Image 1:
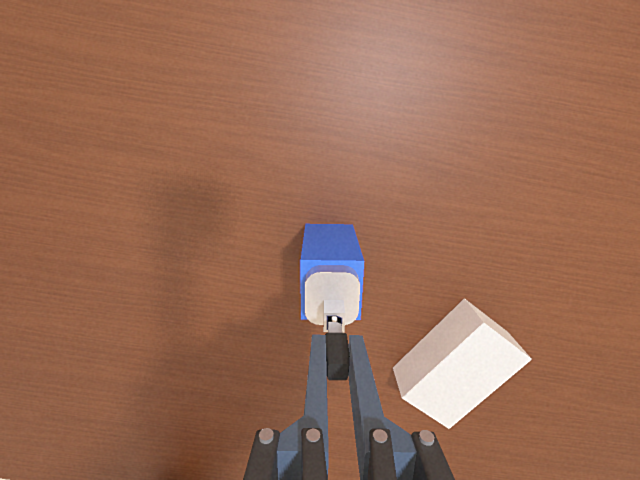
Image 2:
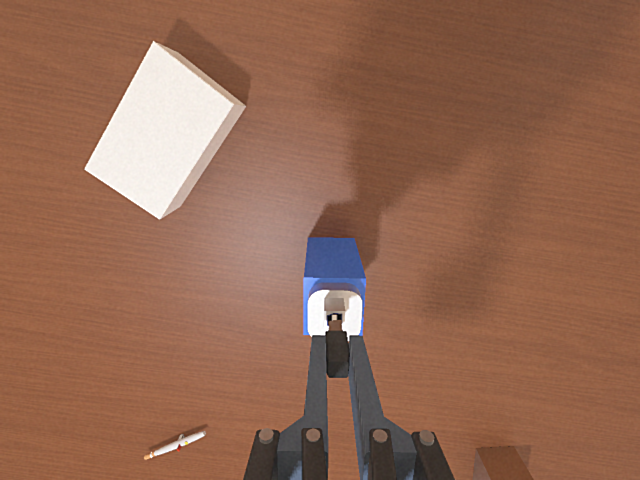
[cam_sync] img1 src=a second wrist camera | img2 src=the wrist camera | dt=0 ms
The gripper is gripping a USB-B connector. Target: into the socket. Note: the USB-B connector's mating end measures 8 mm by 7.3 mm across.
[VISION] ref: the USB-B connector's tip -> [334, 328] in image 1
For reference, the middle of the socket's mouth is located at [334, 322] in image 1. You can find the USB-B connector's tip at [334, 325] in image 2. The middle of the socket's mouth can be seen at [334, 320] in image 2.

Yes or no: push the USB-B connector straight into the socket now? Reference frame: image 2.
Yes. It's lined up and straight, so guide it straight in.
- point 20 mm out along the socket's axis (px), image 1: [335, 344]
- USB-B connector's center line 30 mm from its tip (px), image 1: [337, 364]
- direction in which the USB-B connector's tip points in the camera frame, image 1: [0.00, -0.33, 0.94]
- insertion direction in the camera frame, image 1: [0.00, -0.33, 0.94]
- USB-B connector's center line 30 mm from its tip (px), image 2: [337, 362]
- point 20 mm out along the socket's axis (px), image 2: [336, 342]
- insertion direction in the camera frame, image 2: [0.00, -0.33, 0.94]
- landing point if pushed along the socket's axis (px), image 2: [334, 320]
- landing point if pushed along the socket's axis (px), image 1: [334, 322]
